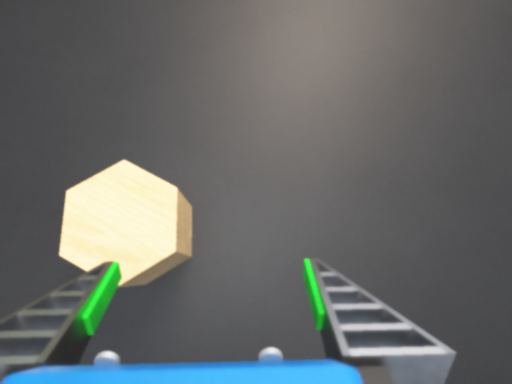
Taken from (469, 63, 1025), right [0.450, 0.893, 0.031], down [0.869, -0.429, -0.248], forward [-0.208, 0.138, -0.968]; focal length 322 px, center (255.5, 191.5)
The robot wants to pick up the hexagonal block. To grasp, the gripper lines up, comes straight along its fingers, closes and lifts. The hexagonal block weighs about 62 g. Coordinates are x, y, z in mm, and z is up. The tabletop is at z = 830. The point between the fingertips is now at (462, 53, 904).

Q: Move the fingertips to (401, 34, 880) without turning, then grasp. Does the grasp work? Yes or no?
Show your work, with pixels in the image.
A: Open fingertips: (54, 168) and (197, 167)
Their height above the table: 50 mm
Way in: clear.
Between the pads: nothing. They close 4 mm short of it.
Answer: No

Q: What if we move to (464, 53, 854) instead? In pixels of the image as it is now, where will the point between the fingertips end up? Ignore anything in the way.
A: (223, 272)

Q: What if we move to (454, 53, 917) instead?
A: (198, 244)

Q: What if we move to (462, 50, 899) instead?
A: (206, 272)

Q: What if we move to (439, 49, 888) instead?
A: (185, 223)

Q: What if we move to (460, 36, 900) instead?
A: (169, 286)

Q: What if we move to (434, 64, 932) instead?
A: (197, 166)

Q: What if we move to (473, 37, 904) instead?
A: (184, 317)

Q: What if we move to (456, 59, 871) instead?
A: (226, 251)
